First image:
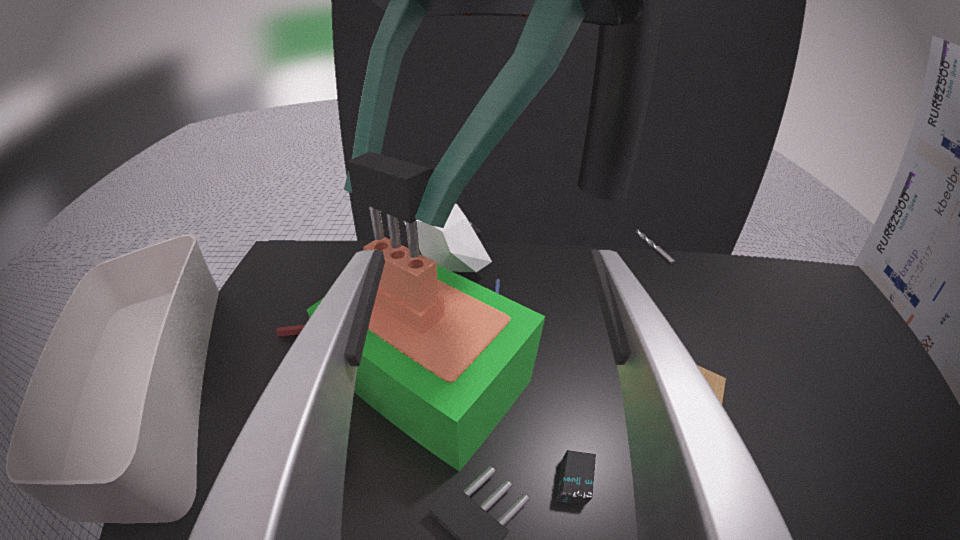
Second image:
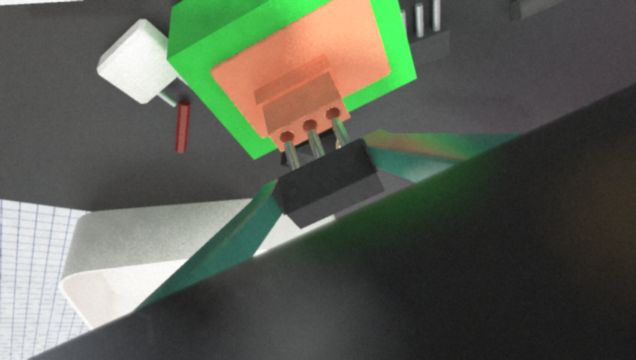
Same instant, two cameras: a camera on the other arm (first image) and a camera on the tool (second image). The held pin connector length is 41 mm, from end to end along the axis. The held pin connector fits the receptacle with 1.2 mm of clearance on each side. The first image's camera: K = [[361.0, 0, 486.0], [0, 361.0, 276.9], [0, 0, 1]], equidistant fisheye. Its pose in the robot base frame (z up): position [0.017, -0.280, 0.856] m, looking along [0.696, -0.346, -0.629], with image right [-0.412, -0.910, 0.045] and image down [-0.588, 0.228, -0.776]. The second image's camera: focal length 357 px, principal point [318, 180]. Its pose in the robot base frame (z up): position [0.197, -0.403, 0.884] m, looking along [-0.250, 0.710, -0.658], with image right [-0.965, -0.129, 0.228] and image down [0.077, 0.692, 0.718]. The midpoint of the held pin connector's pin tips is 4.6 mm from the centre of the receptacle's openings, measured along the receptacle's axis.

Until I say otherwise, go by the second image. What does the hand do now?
It's lined up and straight, so push it straight in.

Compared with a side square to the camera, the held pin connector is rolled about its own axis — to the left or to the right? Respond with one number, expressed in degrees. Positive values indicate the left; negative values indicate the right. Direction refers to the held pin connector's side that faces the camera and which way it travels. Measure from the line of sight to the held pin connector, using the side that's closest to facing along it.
+10
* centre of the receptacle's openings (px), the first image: [397, 253]
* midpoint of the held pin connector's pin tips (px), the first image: [396, 245]
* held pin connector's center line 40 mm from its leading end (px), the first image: [386, 165]
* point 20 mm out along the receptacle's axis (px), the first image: [393, 216]
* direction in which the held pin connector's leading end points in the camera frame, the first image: [-0.03, 0.76, 0.65]
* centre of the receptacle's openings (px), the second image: [310, 126]
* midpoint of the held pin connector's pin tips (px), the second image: [311, 133]
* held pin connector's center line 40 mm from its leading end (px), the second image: [335, 201]
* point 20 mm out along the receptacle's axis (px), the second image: [320, 155]
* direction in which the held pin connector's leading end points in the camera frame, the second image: [-0.24, -0.73, 0.64]
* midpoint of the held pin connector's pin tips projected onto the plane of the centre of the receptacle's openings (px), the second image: [309, 127]
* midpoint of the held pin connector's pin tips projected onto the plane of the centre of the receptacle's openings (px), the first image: [397, 253]
